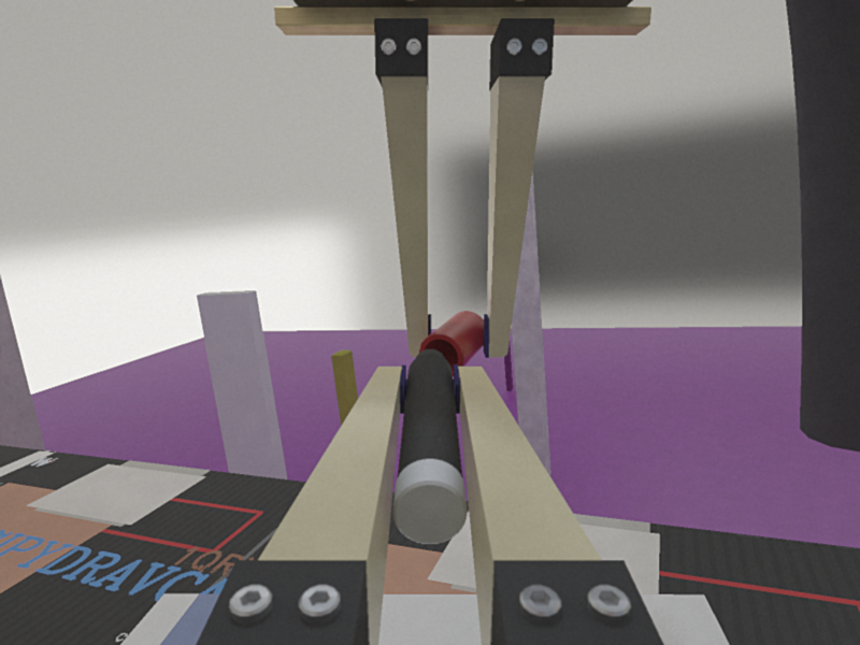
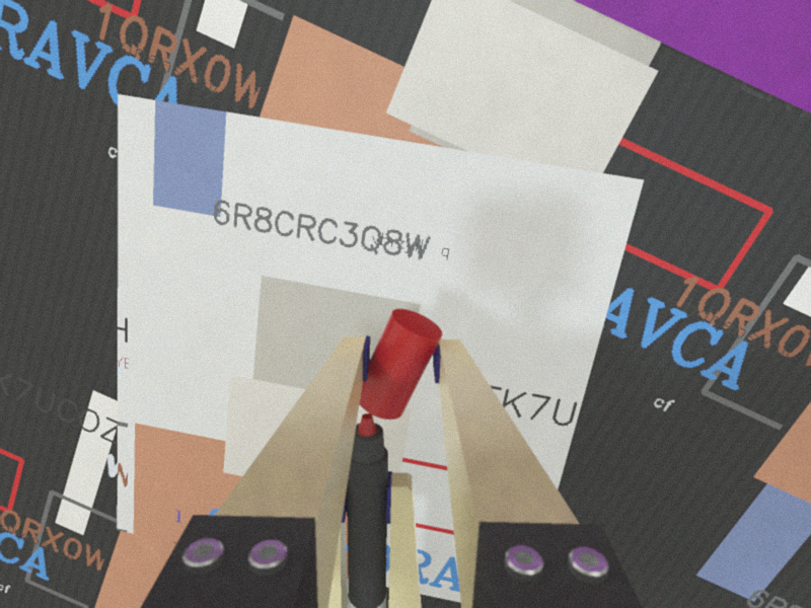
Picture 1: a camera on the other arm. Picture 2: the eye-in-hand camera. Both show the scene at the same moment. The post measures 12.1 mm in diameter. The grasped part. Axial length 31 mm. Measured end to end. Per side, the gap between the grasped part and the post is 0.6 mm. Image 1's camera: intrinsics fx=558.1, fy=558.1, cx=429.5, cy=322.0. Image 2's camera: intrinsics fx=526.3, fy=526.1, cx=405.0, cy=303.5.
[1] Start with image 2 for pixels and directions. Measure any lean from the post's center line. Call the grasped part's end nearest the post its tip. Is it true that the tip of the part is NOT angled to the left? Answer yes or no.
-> no

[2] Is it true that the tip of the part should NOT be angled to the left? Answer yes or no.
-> yes

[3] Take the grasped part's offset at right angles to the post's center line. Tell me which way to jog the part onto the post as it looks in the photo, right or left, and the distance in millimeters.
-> Left, 3.9 millimeters

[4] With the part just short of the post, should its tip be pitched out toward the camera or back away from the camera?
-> Out toward the camera

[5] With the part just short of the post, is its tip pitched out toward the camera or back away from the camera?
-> Back away from the camera

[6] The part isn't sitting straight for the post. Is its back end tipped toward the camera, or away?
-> Toward

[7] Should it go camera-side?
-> Yes.

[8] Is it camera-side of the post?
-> No.

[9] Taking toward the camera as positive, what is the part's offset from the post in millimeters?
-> -0.8 mm
